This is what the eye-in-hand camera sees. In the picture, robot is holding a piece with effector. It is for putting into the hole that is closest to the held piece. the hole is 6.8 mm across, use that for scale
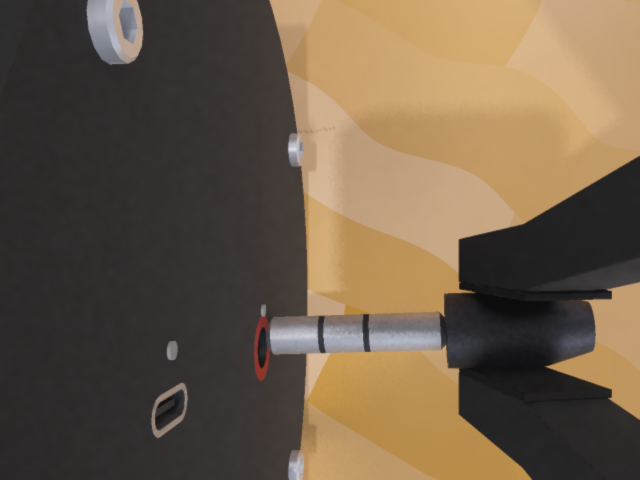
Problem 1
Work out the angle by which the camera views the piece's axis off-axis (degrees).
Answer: 77

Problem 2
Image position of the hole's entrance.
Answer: (262,347)

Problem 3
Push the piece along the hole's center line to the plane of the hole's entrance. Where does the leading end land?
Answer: (267,335)

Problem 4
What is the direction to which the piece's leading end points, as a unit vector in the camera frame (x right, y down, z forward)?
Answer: [-0.99, 0.05, 0.15]

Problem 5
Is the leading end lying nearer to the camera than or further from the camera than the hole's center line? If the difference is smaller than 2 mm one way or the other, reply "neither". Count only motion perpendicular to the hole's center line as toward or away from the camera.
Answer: Further

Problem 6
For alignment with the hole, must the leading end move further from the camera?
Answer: No

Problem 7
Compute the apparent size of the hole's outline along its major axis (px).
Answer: 41

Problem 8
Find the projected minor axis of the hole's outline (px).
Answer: 10

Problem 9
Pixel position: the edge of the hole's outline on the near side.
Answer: (257,347)

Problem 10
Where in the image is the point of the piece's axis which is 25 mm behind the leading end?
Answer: (415,331)

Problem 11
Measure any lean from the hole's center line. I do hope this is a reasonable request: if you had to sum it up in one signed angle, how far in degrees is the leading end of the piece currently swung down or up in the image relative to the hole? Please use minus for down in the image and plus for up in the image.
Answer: -3°

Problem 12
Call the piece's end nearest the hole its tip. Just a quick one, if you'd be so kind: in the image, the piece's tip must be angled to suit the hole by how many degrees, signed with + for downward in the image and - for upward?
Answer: -3°

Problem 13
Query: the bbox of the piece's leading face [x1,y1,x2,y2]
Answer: [265, 322, 271, 348]

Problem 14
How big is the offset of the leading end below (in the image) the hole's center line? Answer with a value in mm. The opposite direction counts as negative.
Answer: -2.0

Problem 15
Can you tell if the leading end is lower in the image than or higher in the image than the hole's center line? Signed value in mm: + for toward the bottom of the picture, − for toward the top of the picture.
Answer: -2.0
